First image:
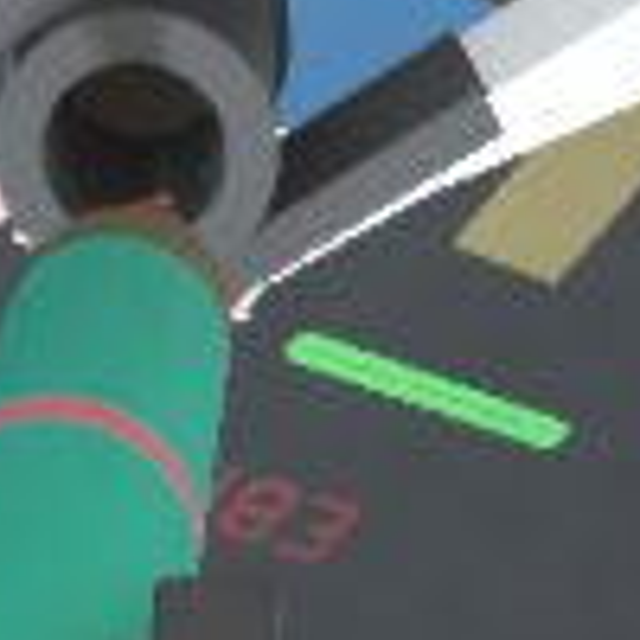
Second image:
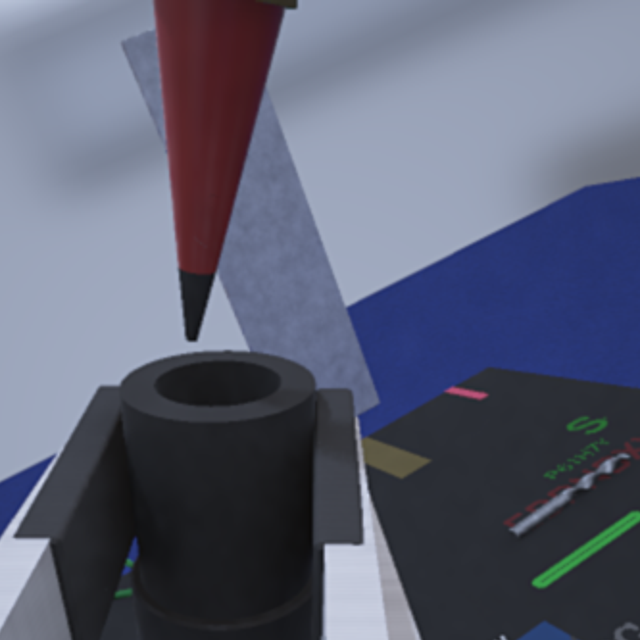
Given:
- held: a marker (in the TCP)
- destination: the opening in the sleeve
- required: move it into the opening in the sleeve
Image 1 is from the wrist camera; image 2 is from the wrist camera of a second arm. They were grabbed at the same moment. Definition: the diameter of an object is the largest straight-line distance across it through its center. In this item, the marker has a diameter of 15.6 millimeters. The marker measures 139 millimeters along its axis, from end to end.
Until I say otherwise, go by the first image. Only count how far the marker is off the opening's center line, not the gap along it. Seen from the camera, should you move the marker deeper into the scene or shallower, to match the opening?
Shallower
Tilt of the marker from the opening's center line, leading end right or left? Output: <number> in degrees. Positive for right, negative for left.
+3
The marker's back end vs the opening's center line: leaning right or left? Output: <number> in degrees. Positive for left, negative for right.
+3
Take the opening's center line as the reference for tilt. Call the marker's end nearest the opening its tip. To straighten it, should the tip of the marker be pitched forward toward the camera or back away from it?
The tip should be pitched forward toward the camera.
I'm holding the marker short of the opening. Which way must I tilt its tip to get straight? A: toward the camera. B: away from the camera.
A
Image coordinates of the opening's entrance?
(134, 154)
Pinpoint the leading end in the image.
(158, 203)
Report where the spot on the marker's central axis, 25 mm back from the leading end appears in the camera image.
(137, 274)
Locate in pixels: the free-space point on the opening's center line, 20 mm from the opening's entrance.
(125, 241)
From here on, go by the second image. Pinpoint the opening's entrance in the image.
(218, 381)
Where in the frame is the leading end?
(191, 339)
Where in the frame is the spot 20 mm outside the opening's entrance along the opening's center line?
(210, 221)
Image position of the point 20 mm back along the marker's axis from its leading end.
(205, 171)
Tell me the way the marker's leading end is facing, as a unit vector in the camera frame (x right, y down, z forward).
[-0.15, 0.85, 0.50]
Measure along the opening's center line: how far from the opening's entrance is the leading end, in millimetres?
5.9 mm
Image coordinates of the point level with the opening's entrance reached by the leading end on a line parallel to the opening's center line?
(194, 383)
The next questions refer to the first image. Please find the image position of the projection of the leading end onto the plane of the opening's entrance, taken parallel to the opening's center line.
(160, 178)
